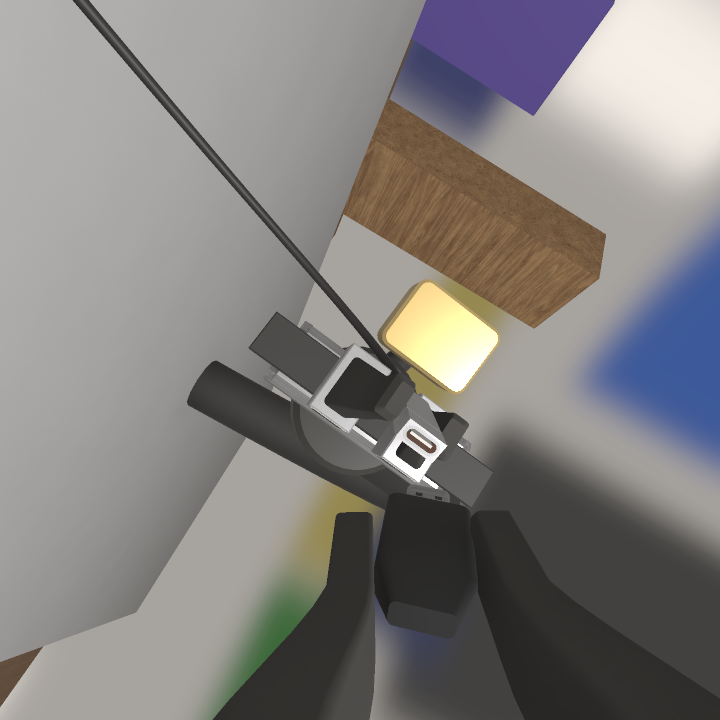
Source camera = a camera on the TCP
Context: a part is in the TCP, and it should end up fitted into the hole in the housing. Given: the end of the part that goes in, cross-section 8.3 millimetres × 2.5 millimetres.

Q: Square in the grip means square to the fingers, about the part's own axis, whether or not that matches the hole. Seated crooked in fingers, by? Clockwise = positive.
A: +8°

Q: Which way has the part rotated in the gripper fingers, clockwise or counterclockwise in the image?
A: Clockwise

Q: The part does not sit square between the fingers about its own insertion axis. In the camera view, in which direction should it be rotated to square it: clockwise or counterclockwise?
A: Counterclockwise

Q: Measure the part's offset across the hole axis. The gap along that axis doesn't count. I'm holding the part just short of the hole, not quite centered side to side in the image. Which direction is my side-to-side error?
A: Leftward.

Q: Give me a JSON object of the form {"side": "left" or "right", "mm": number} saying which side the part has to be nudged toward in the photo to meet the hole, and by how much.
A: {"side": "right", "mm": 2}

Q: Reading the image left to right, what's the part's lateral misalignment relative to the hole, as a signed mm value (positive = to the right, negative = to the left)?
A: -2 mm

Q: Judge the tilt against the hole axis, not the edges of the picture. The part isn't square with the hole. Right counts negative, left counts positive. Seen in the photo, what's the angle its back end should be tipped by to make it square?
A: -10°

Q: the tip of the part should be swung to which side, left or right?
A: left

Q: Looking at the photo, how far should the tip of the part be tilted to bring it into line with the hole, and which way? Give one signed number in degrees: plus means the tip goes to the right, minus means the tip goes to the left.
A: -10°

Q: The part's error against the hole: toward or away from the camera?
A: Away

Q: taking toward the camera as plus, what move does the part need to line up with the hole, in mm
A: +1 mm

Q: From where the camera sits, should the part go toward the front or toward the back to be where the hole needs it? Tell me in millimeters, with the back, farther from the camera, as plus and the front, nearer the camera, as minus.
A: -1 mm

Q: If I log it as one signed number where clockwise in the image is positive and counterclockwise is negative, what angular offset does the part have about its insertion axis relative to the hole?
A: -31°

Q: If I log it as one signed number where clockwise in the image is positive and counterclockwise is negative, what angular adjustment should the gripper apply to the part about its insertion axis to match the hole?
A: 31°

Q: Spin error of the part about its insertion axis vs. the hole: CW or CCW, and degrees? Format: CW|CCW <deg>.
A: CCW 31
